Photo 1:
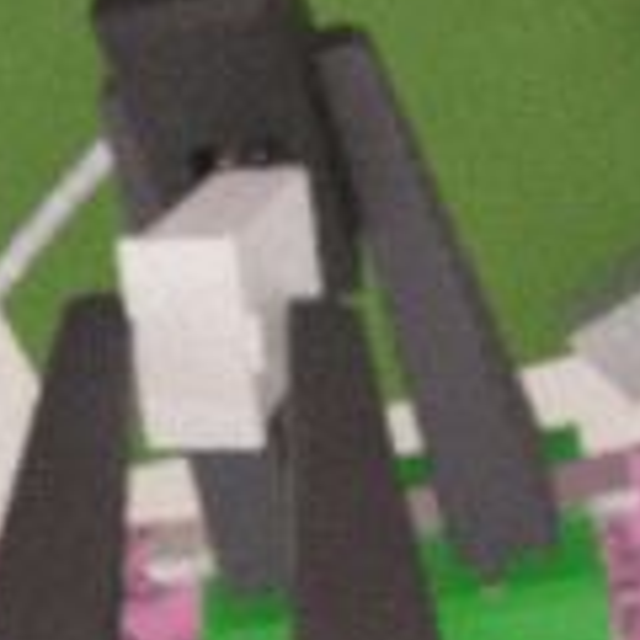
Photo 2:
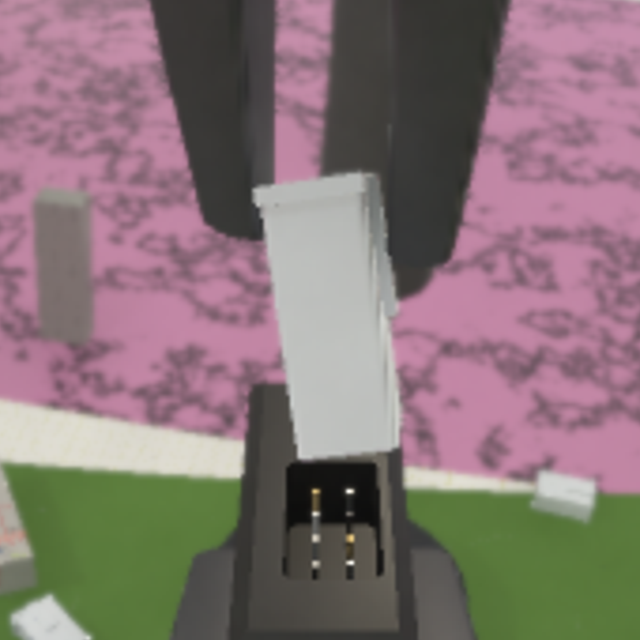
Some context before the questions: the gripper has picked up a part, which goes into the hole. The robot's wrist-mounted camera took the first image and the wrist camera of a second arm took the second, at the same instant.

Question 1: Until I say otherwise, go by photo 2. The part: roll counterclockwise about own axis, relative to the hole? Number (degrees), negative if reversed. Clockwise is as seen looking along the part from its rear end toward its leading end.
-3
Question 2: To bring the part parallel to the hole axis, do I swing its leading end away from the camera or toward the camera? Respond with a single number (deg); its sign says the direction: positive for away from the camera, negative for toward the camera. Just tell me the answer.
28
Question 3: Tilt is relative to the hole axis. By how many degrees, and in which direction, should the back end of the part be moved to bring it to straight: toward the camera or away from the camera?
28°, toward the camera
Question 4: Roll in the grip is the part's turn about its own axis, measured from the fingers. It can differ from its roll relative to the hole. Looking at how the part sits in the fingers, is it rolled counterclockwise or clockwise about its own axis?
counterclockwise
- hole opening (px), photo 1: (255, 206)
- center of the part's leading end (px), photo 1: (269, 253)
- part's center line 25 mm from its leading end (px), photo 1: (204, 330)
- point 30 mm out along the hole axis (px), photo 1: (251, 394)
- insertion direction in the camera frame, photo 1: [0.02, -0.53, 0.85]
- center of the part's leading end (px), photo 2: (353, 435)
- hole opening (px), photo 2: (333, 517)
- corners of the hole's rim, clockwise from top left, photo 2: (287, 460), (377, 460), (384, 579), (282, 579)
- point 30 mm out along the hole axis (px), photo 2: (334, 310)
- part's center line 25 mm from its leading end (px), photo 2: (322, 221)
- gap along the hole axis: 11 mm
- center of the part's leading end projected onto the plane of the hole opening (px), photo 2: (351, 504)
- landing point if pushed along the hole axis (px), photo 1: (269, 189)
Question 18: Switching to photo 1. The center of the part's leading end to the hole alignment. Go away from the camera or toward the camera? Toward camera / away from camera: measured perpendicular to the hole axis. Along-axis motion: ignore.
away
